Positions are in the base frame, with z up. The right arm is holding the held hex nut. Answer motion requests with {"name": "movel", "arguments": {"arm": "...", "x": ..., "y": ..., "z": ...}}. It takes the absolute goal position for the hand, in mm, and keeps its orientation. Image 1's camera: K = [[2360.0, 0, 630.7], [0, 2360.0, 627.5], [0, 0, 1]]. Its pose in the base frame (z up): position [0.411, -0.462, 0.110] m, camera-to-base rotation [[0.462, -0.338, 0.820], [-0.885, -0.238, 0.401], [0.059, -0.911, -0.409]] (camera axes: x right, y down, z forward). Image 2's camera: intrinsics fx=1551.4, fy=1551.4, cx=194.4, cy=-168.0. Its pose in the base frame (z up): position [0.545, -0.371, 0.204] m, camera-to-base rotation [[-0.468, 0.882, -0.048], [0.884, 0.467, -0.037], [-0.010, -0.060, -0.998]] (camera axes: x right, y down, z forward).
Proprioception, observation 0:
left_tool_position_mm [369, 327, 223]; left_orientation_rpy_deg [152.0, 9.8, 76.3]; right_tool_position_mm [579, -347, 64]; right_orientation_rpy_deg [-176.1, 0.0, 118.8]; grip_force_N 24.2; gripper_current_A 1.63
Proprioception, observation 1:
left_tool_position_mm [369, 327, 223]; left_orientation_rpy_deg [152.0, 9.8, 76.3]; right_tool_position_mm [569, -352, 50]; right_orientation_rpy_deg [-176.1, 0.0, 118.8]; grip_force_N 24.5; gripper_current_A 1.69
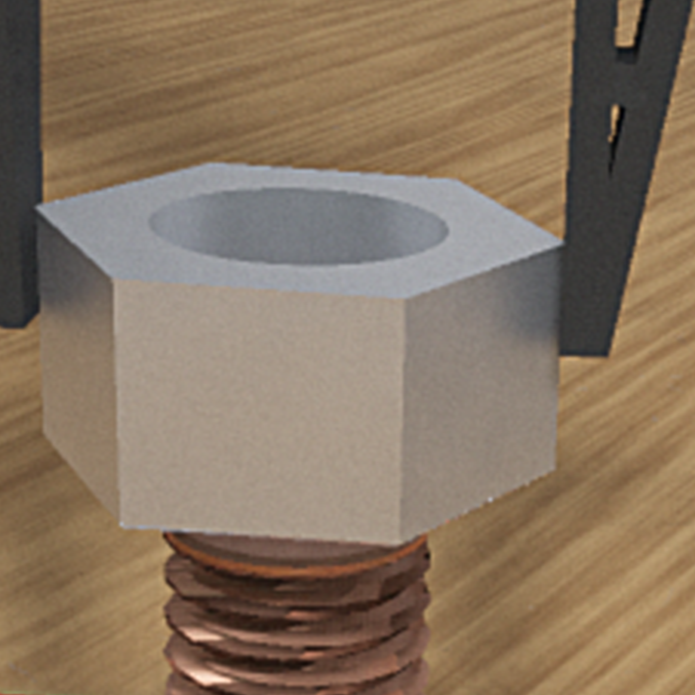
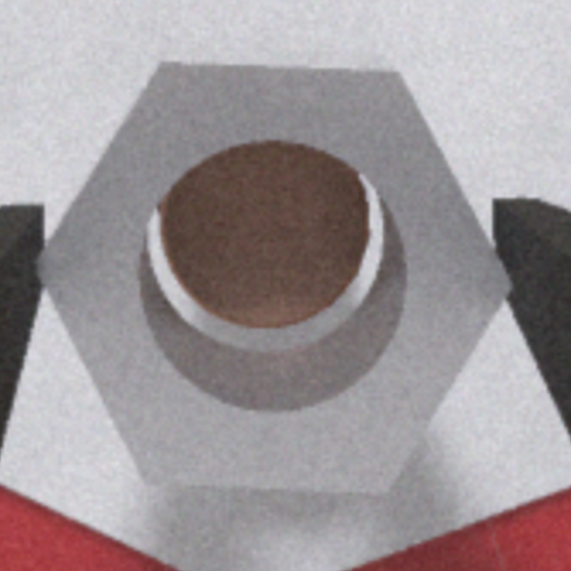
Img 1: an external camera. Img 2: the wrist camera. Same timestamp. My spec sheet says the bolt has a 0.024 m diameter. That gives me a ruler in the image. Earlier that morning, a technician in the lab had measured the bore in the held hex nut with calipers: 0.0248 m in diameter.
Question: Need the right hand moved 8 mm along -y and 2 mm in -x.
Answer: {"name": "movel", "arguments": {"arm": "right", "x": 567, "y": -360, "z": 50}}
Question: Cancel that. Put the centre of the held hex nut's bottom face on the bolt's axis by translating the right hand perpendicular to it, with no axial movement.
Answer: {"name": "movel", "arguments": {"arm": "right", "x": 569, "y": -352, "z": 50}}
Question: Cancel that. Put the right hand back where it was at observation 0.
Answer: {"name": "movel", "arguments": {"arm": "right", "x": 579, "y": -347, "z": 64}}
